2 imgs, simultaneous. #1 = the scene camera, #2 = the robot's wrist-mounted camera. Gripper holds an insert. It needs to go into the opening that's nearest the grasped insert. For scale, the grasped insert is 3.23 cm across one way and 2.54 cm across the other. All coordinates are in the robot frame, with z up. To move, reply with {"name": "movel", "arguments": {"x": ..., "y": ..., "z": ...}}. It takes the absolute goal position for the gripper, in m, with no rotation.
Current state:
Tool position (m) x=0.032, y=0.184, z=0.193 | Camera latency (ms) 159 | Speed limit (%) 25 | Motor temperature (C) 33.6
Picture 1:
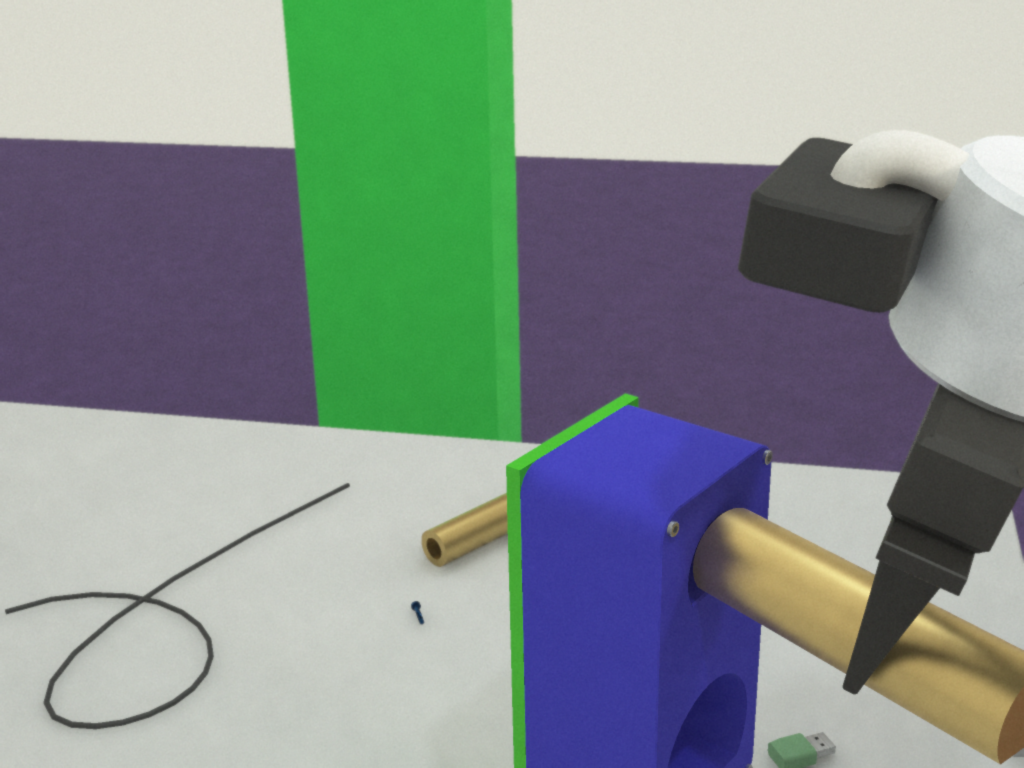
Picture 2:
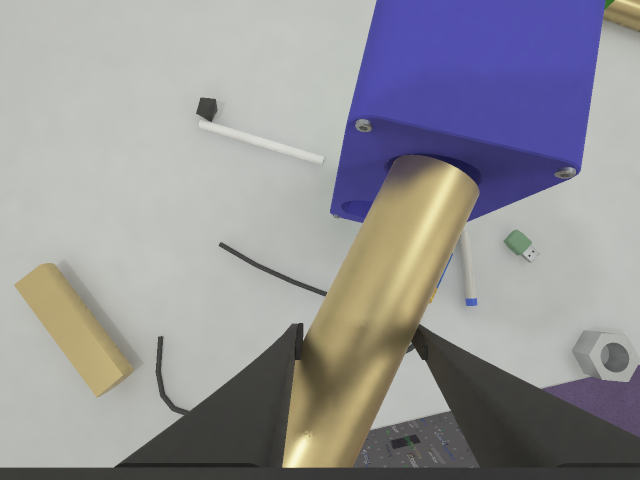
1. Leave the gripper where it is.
{"name": "movel", "arguments": {"x": 0.032, "y": 0.184, "z": 0.193}}
